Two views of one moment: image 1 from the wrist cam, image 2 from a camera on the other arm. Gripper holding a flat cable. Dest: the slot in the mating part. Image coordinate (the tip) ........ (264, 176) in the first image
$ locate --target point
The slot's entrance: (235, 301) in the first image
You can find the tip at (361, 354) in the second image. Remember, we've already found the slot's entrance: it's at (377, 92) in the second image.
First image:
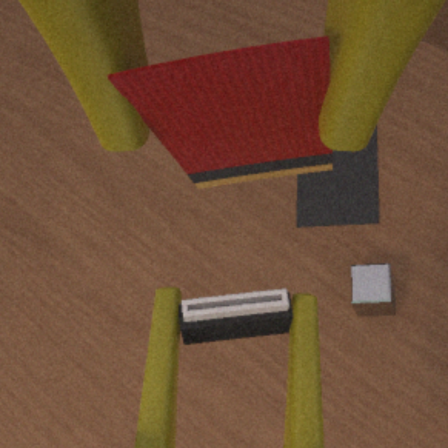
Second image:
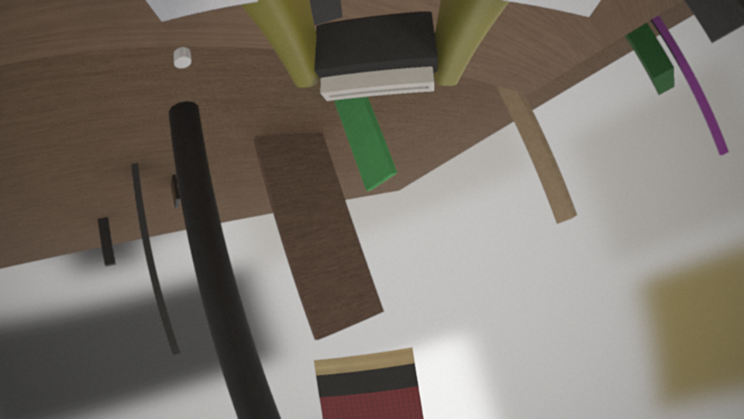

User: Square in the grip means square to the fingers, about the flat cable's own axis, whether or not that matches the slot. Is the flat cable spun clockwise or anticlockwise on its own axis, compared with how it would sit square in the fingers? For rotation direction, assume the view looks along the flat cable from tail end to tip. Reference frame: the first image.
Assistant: Anticlockwise
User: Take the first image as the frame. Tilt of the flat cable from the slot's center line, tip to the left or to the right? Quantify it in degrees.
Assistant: 7 degrees right
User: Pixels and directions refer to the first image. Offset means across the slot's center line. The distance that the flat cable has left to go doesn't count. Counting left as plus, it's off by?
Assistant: -5.6 mm
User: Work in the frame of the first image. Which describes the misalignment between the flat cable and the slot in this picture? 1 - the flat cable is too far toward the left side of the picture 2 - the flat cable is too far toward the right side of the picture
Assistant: 2
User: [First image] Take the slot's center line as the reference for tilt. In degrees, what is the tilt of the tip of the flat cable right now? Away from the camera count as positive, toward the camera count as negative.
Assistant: +16°
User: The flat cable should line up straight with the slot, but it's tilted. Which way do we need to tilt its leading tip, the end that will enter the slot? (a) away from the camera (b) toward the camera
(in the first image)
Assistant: b
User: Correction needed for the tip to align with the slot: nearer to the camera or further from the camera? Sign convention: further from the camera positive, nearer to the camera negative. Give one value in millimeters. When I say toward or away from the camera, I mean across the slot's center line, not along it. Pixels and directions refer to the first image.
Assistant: -0.6
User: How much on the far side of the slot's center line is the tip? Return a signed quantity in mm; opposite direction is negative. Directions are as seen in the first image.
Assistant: 0.6
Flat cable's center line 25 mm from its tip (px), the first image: (248, 133)
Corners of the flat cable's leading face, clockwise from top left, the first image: (199, 184), (330, 165), (331, 169), (199, 188)
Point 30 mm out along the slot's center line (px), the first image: (235, 257)
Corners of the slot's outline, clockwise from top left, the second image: (327, 96), (428, 86), (428, 89), (329, 98)
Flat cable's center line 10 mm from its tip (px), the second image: (367, 393)
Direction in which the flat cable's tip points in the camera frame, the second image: [-0.15, -0.92, 0.35]
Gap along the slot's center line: 66.9 mm
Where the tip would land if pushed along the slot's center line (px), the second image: (356, 93)
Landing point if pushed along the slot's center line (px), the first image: (255, 300)
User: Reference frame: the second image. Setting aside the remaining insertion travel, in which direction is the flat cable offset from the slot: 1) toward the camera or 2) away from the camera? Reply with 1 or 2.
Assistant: 2
